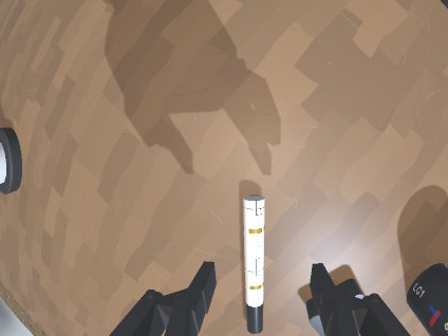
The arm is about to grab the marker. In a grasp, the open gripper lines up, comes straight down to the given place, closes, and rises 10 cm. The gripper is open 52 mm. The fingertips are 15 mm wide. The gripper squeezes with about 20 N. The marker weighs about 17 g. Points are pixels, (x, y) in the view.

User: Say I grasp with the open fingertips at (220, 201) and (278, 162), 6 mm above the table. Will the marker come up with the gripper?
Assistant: No.
